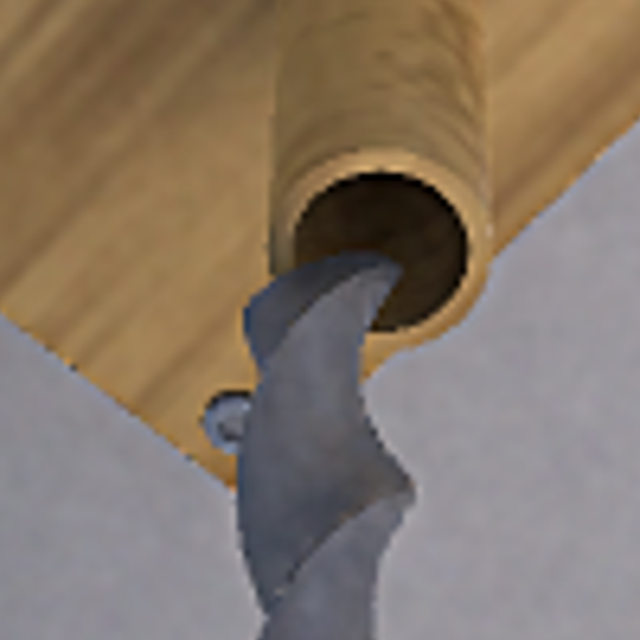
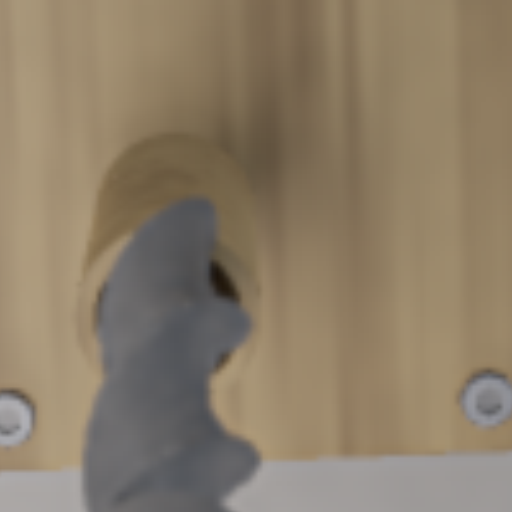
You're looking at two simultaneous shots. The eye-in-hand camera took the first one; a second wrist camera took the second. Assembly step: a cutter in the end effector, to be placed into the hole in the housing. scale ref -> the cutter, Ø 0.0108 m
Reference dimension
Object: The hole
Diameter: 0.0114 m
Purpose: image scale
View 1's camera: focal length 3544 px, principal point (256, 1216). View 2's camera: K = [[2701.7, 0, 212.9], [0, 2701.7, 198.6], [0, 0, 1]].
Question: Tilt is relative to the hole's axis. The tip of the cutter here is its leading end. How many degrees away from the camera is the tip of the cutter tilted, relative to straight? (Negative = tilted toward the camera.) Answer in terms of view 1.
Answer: 2°
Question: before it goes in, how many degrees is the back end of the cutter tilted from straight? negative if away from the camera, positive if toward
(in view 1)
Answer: +2°
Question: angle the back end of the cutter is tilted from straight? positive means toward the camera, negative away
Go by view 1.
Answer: +2°
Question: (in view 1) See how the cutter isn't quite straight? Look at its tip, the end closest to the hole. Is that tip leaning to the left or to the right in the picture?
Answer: Left
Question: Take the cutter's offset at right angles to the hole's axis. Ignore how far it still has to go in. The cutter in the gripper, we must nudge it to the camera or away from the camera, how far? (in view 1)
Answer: To the camera, 3 mm.
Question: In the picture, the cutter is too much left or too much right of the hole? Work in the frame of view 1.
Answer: Too much left
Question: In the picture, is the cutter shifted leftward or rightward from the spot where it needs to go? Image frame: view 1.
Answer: It's shifted leftward.
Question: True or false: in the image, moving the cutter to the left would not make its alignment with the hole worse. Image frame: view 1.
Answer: False
